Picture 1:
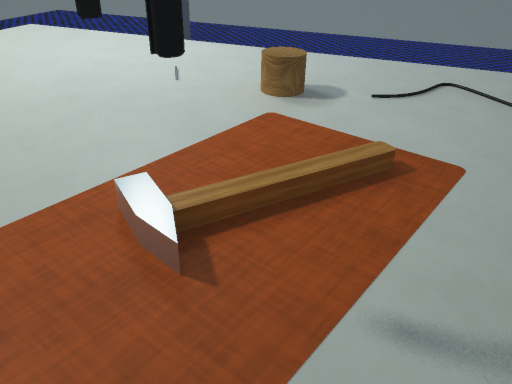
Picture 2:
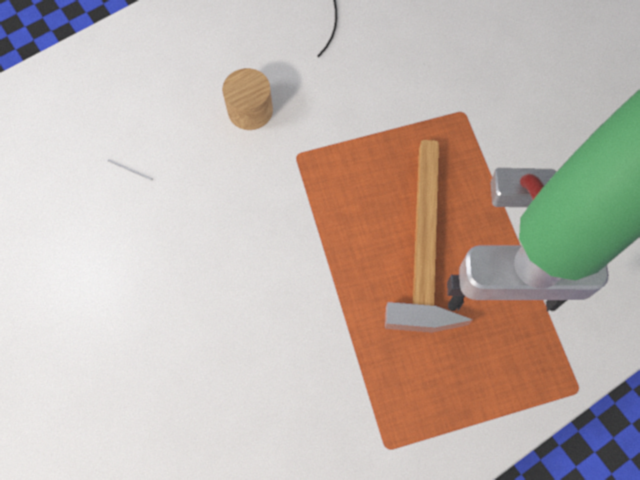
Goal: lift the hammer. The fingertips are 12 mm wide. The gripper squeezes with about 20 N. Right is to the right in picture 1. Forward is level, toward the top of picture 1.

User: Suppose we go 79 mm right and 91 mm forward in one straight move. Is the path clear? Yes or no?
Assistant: Yes
